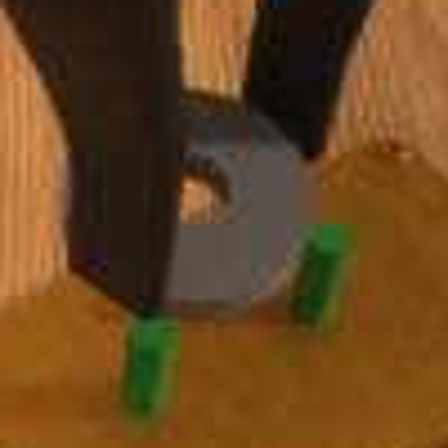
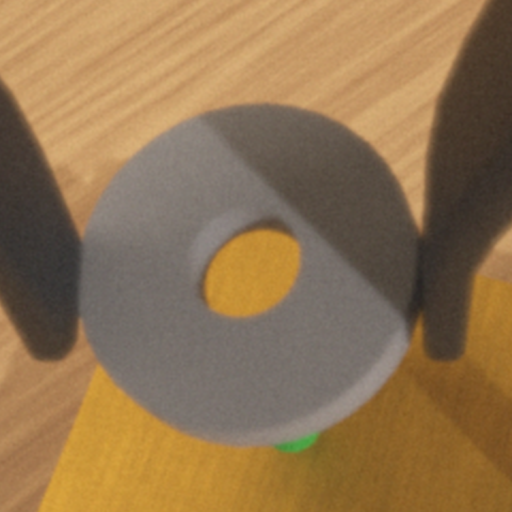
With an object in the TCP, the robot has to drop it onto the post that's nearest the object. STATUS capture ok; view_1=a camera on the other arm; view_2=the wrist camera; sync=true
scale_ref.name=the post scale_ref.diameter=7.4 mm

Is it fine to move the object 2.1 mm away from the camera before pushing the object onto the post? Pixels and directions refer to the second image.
No. Tilt the object's top 10 deg right and 4 deg away from the camera, pivoting on its bottom. Then make that move, and push it straight on.
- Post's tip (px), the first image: (152, 328)
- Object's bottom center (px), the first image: (183, 212)
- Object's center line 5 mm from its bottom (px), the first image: (186, 191)
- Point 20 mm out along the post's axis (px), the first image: (165, 238)
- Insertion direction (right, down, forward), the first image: [0.02, 0.55, 0.84]
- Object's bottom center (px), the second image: (259, 282)
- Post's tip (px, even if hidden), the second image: (280, 366)
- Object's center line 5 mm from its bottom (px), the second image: (246, 264)
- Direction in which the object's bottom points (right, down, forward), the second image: [0.16, 0.31, 0.94]
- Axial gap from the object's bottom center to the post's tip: 26.9 mm
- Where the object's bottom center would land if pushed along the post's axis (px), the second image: (278, 384)
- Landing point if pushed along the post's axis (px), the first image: (163, 336)
